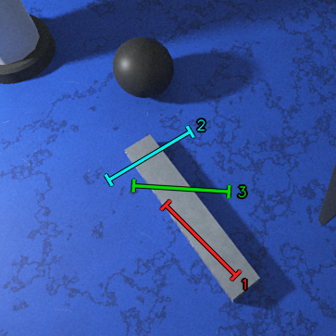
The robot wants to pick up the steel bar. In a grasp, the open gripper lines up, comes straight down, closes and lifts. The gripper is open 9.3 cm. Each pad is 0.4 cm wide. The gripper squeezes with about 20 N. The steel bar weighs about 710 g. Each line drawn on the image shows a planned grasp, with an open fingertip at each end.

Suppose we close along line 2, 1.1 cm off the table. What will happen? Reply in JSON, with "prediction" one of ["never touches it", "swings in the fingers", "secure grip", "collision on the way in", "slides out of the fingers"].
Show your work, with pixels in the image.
Open fingertips: (108, 180) and (190, 131)
Way in: clear.
The fingers overlap it by 0.7 cm from their tips.
Width at the pads: 2.9 cm
Once gripped, the pads press on it head-on.
Weight: about 710 g
Center of mass: (188, 212), 7.1 cm horizontally from the middle of where it's gripped
That's more twist than the pads can resist.
Answer: {"prediction": "swings in the fingers"}
